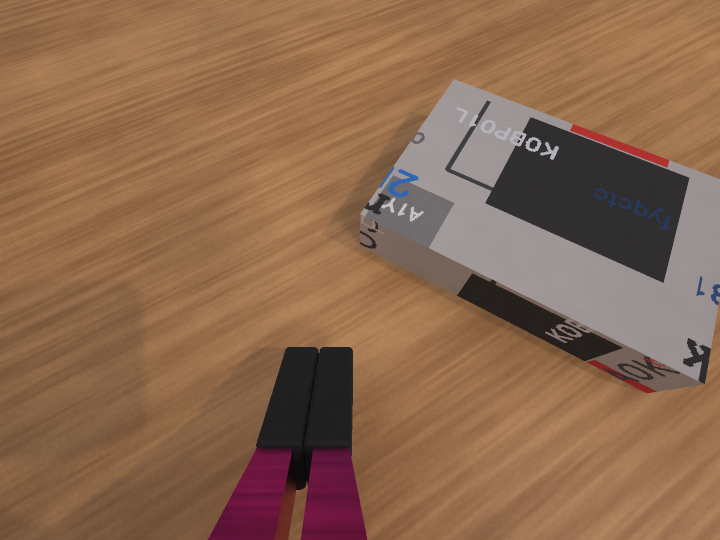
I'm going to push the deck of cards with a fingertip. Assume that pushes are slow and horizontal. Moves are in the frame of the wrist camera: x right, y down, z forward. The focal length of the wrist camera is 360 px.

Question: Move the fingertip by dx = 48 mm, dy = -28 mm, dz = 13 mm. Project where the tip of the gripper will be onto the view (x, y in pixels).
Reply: [501, 249]

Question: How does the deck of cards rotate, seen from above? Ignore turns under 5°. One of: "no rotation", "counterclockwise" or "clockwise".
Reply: no rotation
